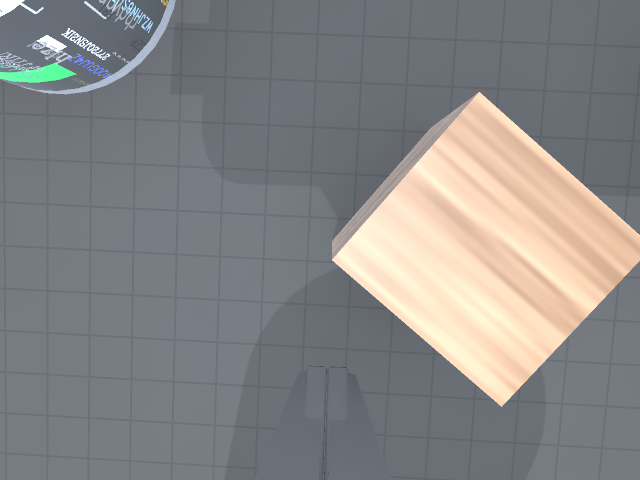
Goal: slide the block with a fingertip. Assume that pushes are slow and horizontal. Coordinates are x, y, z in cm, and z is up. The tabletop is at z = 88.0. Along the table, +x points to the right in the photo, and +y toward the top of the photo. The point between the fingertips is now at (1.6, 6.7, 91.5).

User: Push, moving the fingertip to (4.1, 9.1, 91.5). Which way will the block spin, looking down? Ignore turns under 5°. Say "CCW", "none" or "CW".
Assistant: none

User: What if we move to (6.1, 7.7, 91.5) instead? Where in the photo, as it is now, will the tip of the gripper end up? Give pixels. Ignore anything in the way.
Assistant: (512, 339)

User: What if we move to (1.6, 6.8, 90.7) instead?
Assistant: (325, 363)

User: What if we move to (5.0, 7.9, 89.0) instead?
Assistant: (441, 308)

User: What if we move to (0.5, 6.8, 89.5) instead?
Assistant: (286, 347)
